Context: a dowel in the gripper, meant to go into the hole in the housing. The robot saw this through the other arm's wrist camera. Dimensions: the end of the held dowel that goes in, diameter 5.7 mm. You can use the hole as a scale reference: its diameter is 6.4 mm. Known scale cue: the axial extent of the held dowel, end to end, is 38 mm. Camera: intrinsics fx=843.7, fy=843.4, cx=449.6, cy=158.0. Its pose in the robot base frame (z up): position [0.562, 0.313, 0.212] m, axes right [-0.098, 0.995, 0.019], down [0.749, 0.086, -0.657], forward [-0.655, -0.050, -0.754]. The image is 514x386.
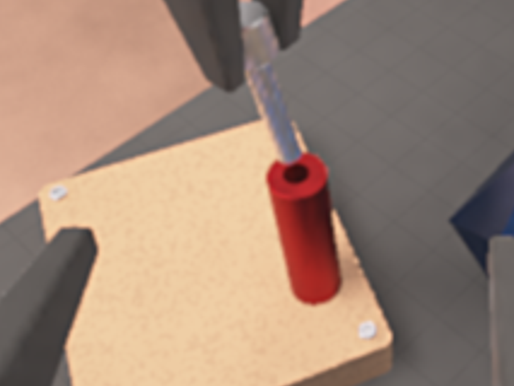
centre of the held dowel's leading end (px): (290,154)
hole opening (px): (296,173)
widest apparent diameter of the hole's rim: 28 px
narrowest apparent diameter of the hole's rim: 21 px
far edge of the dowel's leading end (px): (288,146)
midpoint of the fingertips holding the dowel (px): (254,60)
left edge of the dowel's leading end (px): (277,158)
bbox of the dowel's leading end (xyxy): [277, 146, 302, 163]
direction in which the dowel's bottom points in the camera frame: [0.13, 0.71, 0.69]
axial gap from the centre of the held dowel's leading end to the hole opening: 7.2 mm
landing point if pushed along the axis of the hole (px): (294,175)

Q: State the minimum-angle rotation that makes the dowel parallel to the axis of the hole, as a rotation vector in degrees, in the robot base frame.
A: [-9, 4, 0]

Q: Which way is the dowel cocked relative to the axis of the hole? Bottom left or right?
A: right

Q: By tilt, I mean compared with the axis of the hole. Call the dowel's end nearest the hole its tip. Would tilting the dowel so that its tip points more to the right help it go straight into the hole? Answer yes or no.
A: no

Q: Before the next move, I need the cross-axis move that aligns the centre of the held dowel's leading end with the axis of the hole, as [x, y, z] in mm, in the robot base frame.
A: [-0.6, 0.3, 0.0]

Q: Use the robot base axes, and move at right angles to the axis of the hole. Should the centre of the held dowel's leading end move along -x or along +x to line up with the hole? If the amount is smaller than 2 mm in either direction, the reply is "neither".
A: neither

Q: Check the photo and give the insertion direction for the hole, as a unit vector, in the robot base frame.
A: [0.00, 0.00, -1.00]

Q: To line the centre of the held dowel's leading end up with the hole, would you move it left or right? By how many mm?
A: right, 0.5 mm

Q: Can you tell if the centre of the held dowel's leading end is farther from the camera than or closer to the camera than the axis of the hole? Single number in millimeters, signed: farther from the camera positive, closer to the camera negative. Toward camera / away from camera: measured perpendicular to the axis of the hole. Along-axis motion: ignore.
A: -0.4

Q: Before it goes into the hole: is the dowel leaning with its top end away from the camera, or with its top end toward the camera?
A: away
